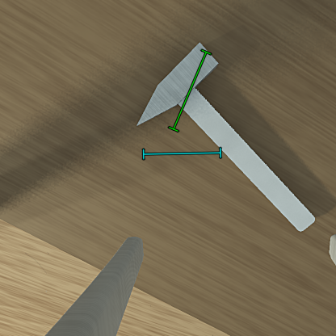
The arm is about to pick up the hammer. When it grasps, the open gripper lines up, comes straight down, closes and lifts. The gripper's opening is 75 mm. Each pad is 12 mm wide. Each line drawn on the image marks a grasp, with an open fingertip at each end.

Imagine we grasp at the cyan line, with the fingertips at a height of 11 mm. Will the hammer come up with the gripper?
No.
